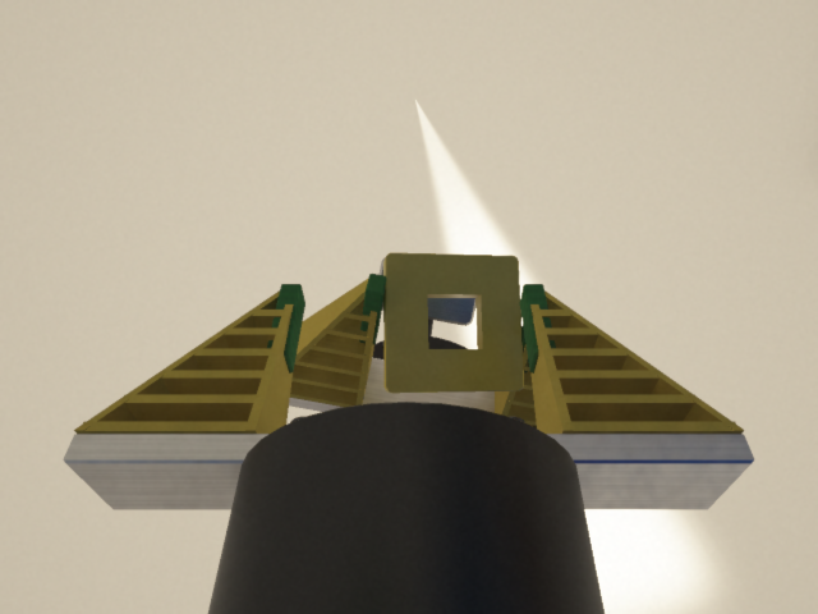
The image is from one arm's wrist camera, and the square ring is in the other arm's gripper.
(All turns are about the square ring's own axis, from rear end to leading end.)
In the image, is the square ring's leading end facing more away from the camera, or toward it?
Toward

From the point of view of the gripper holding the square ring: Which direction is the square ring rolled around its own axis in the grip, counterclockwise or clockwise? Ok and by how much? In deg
11 degrees clockwise

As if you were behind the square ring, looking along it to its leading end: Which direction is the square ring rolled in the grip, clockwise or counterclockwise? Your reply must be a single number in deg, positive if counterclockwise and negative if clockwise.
-11

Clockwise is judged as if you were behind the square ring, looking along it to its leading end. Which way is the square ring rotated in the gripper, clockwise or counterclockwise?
Clockwise
